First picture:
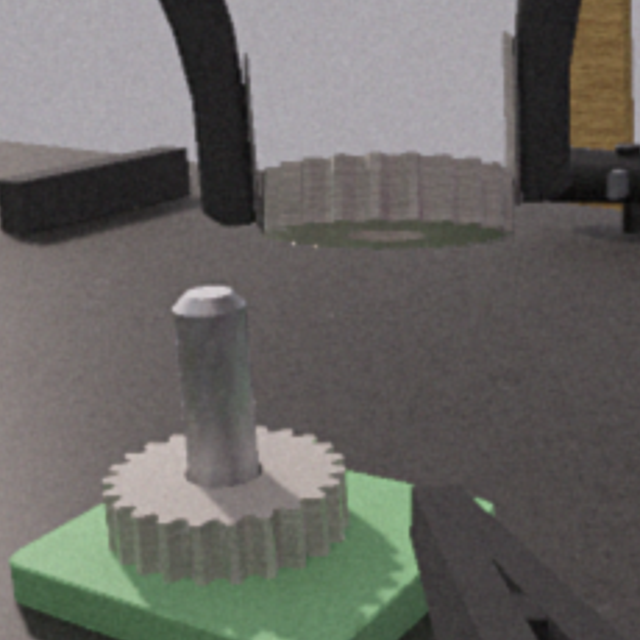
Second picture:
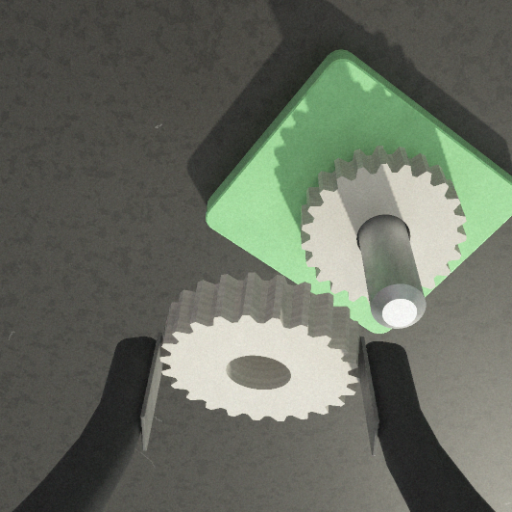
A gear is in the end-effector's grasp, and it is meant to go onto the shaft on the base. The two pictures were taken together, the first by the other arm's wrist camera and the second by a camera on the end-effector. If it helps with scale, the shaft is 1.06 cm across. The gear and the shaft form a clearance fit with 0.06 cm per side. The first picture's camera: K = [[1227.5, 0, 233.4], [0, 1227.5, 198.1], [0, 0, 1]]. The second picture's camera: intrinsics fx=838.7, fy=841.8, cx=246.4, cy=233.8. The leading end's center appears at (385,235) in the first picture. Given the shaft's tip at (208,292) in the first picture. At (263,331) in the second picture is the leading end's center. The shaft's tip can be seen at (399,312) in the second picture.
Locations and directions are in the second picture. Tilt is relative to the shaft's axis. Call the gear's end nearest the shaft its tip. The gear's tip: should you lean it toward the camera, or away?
away

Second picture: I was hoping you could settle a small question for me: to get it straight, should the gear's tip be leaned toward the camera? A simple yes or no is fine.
No

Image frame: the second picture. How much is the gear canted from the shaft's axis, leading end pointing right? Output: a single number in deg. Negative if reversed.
+7

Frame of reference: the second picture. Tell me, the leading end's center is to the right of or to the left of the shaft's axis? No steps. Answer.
left
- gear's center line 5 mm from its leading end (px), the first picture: (385,201)
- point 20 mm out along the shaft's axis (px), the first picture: (196,154)
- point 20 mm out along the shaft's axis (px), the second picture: (414,383)
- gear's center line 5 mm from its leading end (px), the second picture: (260,355)
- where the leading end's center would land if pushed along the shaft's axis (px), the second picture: (263,311)
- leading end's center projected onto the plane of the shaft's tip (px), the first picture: (388,278)
